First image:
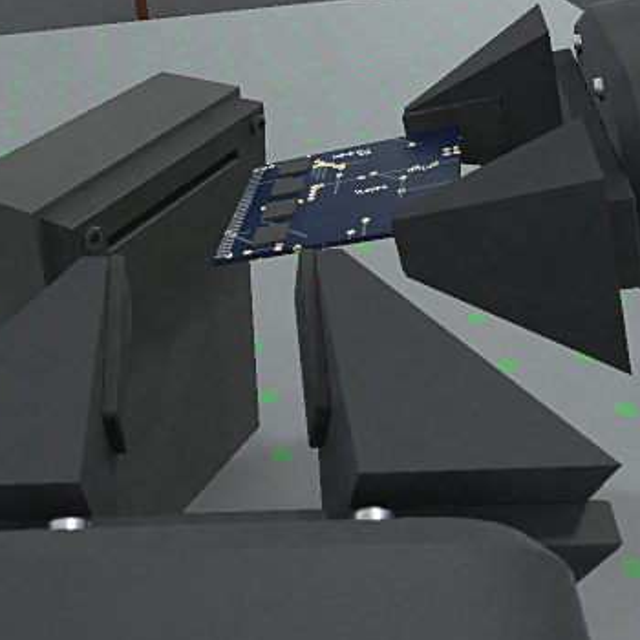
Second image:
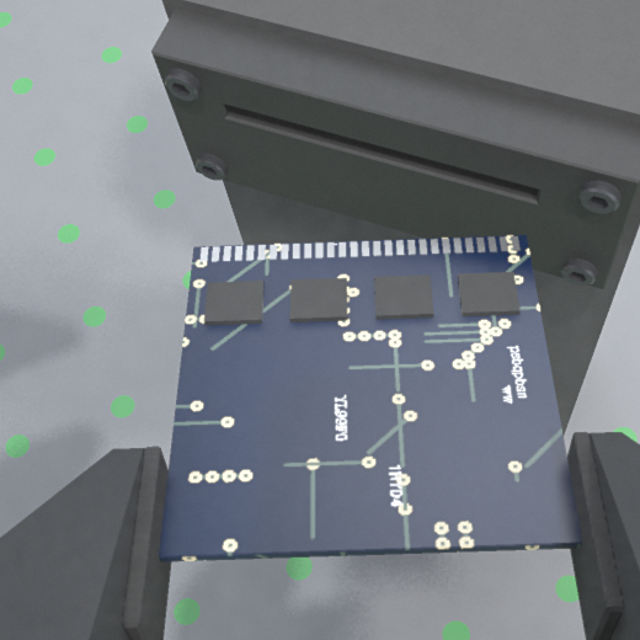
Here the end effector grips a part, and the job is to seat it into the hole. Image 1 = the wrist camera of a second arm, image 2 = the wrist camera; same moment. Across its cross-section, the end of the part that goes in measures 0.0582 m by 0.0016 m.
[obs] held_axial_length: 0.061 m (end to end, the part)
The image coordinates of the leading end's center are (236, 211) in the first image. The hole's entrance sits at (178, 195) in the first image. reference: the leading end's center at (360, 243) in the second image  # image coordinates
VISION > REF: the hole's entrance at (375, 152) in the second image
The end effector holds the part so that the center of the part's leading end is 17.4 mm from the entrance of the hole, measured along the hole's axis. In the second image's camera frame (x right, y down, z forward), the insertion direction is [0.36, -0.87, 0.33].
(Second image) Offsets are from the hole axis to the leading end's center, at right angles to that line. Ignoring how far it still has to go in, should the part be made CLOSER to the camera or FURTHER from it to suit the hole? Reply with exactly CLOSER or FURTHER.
CLOSER
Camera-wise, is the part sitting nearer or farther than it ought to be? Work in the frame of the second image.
farther
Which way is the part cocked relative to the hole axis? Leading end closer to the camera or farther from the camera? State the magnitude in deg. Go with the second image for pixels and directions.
22° farther
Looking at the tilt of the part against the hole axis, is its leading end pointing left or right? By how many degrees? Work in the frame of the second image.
17° left
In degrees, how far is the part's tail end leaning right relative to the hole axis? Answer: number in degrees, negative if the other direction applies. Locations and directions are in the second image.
17
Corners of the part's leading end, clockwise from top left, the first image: (254, 167), (255, 172), (214, 265), (212, 259)
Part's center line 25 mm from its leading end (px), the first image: (323, 195)
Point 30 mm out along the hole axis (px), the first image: (267, 221)
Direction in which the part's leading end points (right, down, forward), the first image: [-0.92, 0.17, 0.35]
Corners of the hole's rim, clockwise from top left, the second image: (222, 105), (537, 190), (535, 202), (226, 117)
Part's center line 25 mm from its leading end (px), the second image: (363, 352)
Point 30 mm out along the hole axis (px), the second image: (313, 291)
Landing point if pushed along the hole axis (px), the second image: (394, 165)
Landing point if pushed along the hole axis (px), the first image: (186, 197)
